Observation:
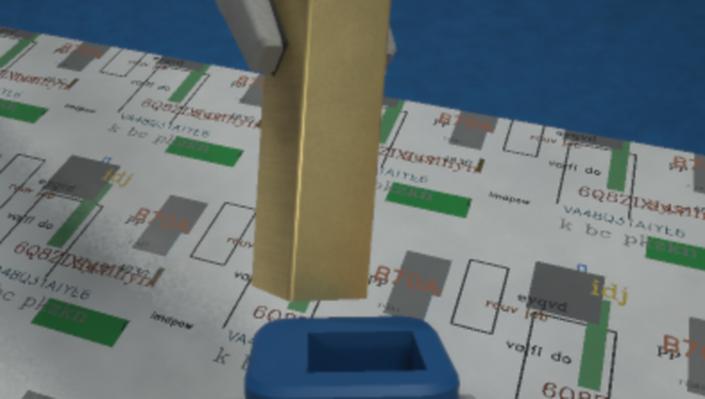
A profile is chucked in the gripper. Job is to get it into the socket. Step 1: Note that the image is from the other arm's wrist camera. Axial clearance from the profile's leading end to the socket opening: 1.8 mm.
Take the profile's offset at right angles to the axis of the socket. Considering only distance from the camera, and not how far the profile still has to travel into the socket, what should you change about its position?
Move it closer to the camera

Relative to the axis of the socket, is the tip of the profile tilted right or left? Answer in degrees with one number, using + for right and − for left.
-5

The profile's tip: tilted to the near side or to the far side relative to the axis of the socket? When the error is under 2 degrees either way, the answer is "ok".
Near side

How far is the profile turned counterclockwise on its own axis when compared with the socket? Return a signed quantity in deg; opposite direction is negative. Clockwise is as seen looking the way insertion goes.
+29

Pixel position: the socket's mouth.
(363, 350)

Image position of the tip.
(308, 291)

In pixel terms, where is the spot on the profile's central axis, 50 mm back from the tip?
(323, 63)

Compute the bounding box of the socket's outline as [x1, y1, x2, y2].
[307, 330, 427, 372]

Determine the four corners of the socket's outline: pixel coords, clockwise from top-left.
(307, 332), (411, 330), (427, 370), (307, 372)

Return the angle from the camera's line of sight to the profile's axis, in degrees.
80 degrees

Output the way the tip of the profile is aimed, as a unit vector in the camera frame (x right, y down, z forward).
[-0.07, 0.99, 0.14]

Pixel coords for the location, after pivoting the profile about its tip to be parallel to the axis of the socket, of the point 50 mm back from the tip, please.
(303, 61)

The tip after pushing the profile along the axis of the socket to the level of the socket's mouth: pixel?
(308, 299)
